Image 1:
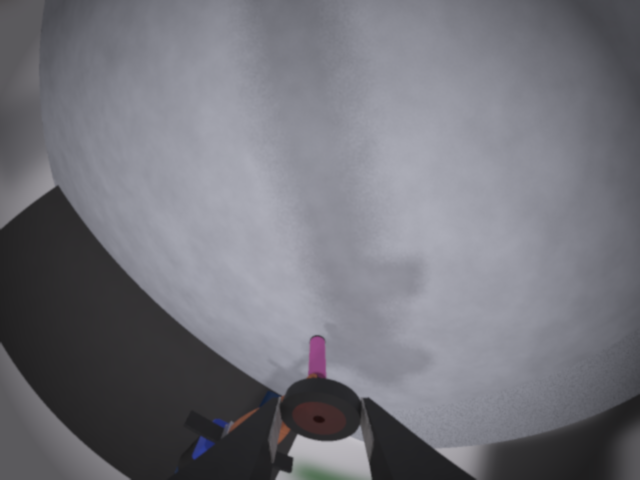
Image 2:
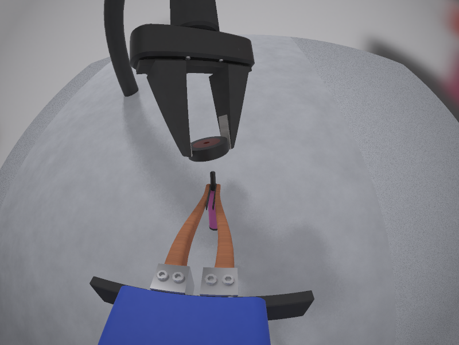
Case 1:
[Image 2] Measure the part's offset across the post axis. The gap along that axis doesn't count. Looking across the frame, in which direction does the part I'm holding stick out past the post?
To the left.
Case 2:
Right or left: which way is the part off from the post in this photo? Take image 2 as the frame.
It's off to the left.
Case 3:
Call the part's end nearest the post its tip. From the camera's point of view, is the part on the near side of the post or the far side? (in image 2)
The far side.
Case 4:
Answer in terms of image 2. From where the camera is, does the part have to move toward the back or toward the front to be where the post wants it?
front
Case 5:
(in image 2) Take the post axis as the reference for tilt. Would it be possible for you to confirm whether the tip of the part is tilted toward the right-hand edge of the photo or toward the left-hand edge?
It is tilted toward the right-hand edge.
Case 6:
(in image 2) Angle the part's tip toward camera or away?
toward
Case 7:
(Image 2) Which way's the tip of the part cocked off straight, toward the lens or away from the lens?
Away
